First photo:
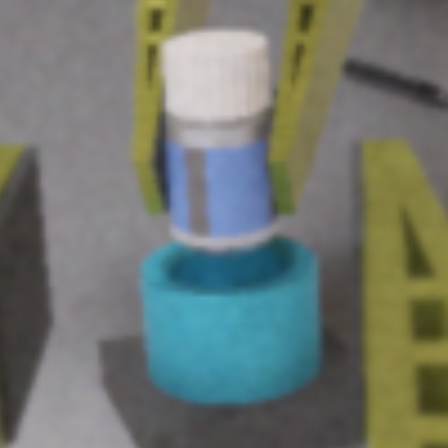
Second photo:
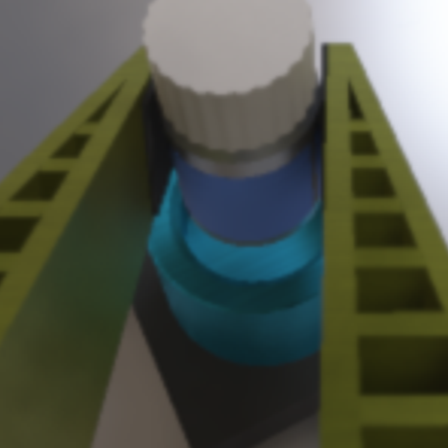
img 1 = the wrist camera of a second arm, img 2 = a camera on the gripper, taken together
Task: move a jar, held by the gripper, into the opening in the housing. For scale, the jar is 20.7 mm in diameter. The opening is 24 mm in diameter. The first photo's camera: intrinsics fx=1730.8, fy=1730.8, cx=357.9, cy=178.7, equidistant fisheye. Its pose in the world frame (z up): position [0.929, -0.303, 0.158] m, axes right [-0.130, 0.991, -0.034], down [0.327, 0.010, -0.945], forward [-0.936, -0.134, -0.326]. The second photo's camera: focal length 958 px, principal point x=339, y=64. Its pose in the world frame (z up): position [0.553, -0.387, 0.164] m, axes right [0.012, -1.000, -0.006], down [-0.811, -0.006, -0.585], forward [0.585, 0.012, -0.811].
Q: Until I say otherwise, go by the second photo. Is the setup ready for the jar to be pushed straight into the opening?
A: Yes. It's lined up and straight, so slide it straight in.
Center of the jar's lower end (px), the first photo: x=226, y=238
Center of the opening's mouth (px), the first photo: x=228, y=262
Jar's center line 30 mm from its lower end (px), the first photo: x=217, y=90
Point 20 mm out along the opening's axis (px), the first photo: x=221, y=165
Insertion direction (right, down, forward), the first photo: [0.03, 0.94, 0.33]
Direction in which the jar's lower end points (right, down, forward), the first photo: [0.03, 0.94, 0.33]
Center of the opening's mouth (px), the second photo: x=257, y=203
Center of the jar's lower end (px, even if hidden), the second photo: x=254, y=188
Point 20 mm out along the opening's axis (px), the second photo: x=246, y=133
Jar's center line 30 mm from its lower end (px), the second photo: x=235, y=70
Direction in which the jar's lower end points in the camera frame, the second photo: [0.01, 0.59, 0.81]
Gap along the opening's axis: 5 mm
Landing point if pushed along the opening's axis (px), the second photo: x=257, y=204
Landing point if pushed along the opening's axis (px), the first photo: x=228, y=261
